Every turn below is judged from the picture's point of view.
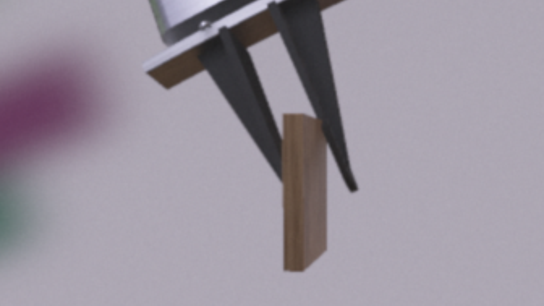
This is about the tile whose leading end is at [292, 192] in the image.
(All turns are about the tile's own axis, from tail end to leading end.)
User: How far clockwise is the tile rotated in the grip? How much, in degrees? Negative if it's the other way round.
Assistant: 25
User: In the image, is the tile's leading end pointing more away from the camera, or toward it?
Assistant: Toward
